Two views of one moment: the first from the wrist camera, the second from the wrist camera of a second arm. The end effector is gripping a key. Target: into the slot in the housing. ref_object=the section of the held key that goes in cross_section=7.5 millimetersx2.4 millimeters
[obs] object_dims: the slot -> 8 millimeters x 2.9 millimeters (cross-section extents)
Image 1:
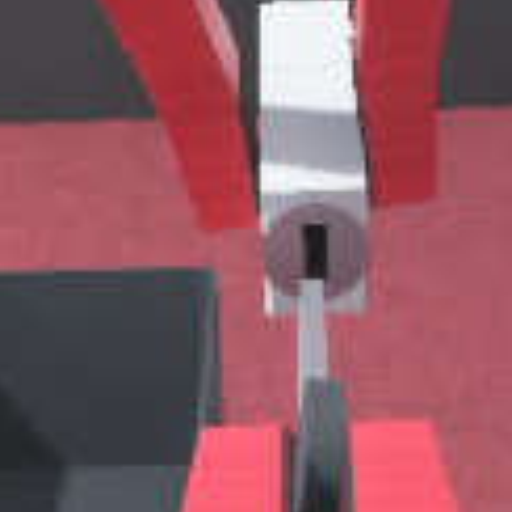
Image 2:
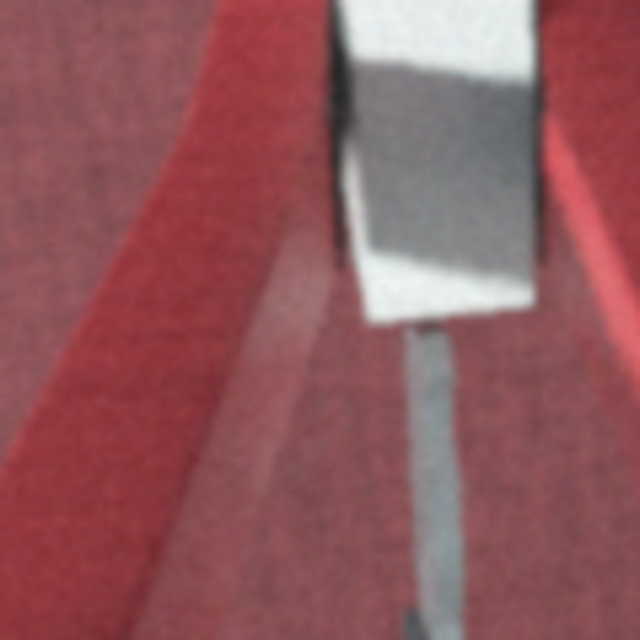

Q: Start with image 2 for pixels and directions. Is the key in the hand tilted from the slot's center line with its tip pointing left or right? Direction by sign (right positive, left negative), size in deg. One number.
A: -0.3
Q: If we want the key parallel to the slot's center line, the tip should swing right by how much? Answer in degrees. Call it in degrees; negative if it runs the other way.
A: 0.3
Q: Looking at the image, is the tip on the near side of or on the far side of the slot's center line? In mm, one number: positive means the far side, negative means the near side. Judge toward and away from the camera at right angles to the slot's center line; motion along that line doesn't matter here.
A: 0.3
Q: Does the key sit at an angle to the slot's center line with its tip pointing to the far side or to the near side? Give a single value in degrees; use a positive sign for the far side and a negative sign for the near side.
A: 4.8
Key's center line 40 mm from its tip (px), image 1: (316, 463)
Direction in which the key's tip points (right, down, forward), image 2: [-0.07, -0.85, -0.52]
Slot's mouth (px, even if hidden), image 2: (436, 244)
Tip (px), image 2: (428, 327)
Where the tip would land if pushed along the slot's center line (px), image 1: (308, 256)
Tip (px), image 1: (310, 292)
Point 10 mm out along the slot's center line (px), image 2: (440, 340)
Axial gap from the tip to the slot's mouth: 8.8 mm
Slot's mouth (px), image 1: (315, 253)
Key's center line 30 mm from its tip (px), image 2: (441, 604)
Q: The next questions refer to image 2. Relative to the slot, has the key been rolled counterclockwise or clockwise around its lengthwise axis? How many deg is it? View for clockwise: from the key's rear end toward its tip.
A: Clockwise, 7.2°
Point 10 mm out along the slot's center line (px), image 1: (317, 294)
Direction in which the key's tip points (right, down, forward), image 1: [0.03, -0.52, 0.85]
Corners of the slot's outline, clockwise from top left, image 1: (302, 224), (326, 223), (328, 281), (304, 282)
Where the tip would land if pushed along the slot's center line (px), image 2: (424, 242)
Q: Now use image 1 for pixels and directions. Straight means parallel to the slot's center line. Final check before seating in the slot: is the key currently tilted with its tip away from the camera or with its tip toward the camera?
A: It is tilted with its tip 4.9° away from the camera.
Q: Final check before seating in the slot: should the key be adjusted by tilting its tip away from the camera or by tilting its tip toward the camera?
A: It should be adjusted by tilting its tip 4.9° toward the camera.
